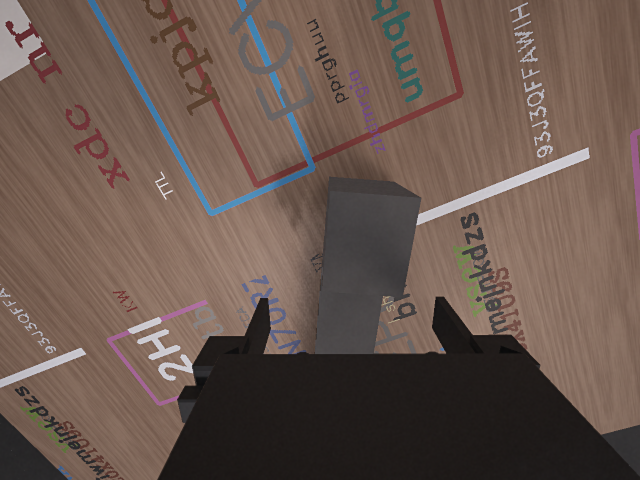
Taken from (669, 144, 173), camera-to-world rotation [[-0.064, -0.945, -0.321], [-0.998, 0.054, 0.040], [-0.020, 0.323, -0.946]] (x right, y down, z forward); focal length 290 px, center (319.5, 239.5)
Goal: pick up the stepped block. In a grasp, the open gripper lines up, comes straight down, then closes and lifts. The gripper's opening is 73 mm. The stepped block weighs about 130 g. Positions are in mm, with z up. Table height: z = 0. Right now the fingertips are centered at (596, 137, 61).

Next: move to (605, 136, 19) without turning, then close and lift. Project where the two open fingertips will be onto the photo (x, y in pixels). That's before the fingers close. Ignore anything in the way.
(282, 258) and (410, 257)

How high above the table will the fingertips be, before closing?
19 mm

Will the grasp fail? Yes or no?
No

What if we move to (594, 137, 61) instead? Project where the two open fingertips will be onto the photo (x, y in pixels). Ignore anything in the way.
(270, 317) and (433, 316)
